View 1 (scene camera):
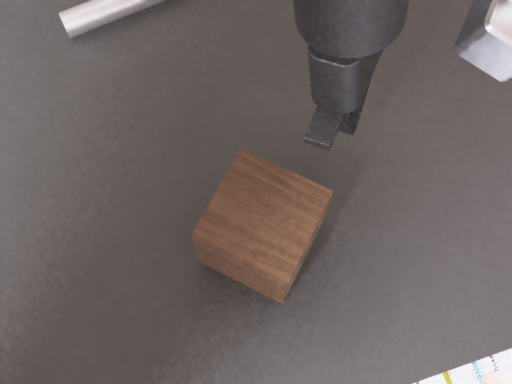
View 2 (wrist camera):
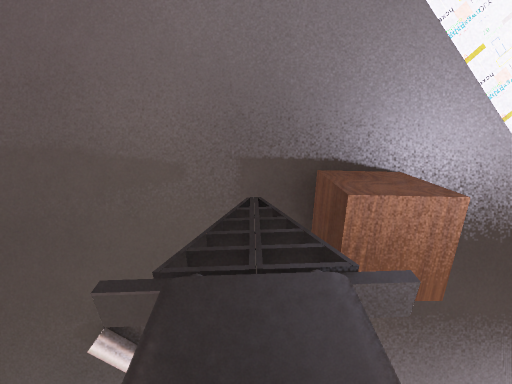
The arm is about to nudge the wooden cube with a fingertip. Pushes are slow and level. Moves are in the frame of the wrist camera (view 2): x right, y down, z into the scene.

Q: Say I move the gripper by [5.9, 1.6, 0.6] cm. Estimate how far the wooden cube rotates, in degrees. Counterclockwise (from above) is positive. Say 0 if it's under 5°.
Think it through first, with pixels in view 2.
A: The push goes from [254, 204] to [359, 234].
In view 2, it goes mostly right.
The center of mass is at [372, 227]. Projected to the push's height, it's at [389, 243].
The push's line passes through the center of mass.
Pushing right, through the center of mass, slides it with almost no turn.
Answer: 0
